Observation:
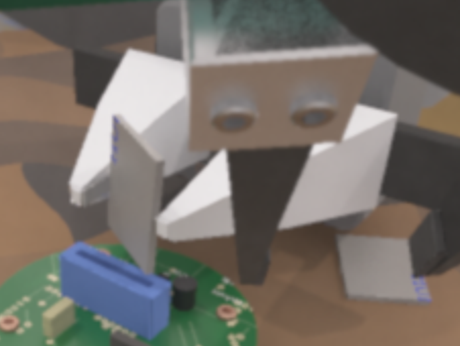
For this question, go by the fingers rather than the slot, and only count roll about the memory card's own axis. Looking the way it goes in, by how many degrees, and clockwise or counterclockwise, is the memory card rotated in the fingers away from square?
It's rotated 28.3° clockwise away from square.
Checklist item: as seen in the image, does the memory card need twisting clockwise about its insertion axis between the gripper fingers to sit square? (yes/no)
No
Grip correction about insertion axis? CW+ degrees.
-28.3°
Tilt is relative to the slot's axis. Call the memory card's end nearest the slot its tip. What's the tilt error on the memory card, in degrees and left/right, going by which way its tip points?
2.2° left
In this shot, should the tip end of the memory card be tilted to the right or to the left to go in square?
It should be tilted to the right.
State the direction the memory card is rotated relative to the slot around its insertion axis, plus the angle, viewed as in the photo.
clockwise, 28.3°
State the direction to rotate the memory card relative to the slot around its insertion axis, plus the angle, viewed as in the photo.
counterclockwise, 28.3°
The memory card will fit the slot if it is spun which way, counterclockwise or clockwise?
counterclockwise
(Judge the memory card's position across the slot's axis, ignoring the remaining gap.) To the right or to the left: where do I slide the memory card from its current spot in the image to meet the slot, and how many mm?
To the left, 4 mm
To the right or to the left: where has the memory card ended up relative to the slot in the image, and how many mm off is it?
To the right, 4 mm
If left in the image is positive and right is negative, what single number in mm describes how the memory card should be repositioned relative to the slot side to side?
+4 mm
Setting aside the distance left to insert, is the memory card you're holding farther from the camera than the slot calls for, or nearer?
Farther
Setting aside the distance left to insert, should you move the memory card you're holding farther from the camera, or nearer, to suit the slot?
Nearer
